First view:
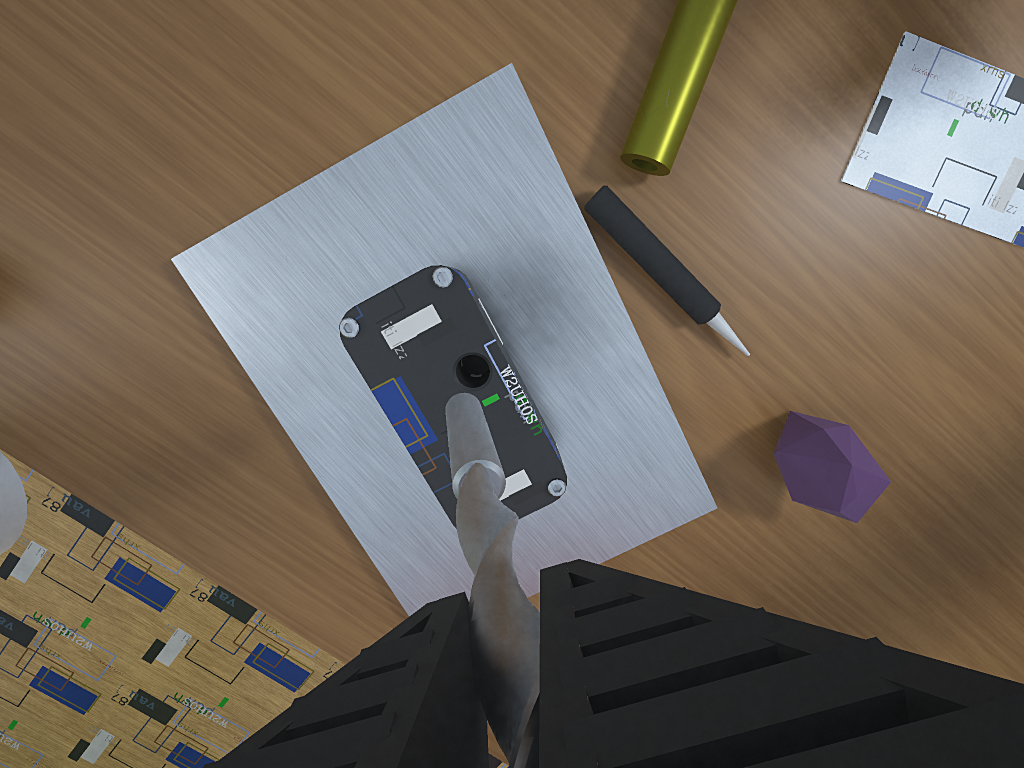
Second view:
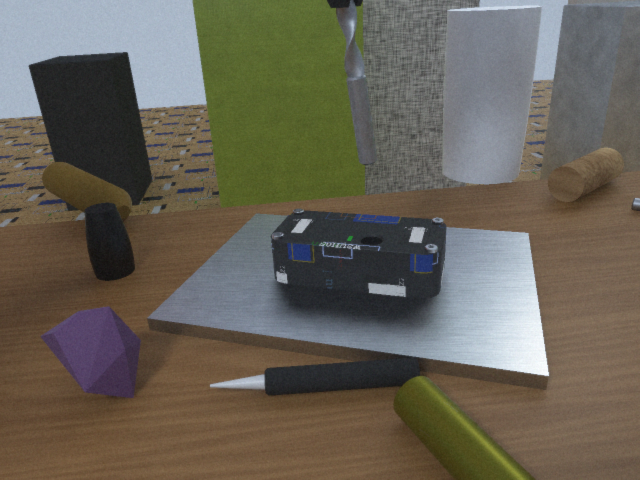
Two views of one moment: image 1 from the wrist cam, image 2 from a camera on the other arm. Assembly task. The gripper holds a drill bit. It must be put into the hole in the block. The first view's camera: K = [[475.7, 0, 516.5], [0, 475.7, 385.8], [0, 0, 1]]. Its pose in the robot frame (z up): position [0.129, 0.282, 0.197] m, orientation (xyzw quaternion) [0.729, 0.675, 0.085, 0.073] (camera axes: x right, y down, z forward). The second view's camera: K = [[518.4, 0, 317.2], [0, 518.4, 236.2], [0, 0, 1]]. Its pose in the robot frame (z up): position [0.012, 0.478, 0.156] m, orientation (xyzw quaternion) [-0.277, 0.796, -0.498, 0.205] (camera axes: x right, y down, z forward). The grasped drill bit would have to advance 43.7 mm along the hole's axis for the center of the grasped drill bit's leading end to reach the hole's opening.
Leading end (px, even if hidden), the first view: [463, 408]
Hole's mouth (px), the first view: [472, 372]
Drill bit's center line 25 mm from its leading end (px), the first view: [471, 445]
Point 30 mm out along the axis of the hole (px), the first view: [465, 392]
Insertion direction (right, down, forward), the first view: [-0.02, -0.22, 0.97]
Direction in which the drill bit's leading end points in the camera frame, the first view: [-0.17, -0.26, 0.95]
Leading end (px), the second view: [368, 162]
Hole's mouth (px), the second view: [371, 239]
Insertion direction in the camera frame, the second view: [0.05, 0.91, 0.42]
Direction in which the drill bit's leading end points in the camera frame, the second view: [0.18, 0.86, 0.48]
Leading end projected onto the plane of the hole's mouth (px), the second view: [369, 239]
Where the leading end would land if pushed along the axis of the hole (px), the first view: [474, 375]
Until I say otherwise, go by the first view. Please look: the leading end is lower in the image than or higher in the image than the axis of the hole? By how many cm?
Lower, 0.1 cm
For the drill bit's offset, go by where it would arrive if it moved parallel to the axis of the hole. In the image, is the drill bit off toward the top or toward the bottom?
Bottom
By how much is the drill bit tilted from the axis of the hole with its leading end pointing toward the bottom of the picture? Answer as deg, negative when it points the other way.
-2
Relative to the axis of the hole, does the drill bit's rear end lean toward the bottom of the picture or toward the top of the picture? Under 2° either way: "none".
Down
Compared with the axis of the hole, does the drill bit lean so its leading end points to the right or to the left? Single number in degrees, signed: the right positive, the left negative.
-9
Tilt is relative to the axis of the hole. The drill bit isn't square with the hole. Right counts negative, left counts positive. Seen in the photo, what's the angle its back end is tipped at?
-9°
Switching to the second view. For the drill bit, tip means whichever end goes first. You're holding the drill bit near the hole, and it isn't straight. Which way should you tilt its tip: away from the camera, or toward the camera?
toward
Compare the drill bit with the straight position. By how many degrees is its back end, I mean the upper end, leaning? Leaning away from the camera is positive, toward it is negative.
-5°
